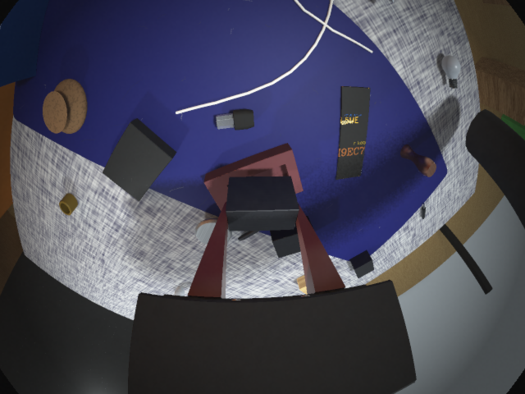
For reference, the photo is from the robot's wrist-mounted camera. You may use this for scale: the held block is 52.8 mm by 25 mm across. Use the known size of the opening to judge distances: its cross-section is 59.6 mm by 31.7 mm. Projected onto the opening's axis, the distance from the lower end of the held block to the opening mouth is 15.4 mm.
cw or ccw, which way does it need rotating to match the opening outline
ccw
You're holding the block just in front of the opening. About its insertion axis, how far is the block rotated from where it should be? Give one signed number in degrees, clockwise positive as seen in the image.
+20°
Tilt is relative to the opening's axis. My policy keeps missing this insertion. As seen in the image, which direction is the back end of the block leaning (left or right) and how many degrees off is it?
Left, 5 degrees
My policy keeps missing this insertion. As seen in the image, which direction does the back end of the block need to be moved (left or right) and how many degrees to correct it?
Right, 5 degrees
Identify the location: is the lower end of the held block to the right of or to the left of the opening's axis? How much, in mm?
0.8 mm left
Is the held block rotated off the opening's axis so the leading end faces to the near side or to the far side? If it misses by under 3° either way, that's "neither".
Near side
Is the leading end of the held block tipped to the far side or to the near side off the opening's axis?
Near side
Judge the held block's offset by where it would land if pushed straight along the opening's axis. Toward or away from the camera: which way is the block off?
Toward the camera
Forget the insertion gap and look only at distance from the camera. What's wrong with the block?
Too close to the camera.
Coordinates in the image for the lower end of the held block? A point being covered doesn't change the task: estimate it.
(260, 186)
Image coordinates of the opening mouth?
(260, 187)
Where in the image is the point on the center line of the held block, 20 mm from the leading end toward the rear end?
(261, 203)
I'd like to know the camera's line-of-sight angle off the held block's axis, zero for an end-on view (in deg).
42
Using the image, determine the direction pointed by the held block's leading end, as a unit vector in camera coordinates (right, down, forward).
[-0.06, -0.71, 0.70]
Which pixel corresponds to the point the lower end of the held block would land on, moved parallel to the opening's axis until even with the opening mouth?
(258, 178)
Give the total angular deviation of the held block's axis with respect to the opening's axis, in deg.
10
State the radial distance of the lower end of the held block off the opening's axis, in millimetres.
11.2
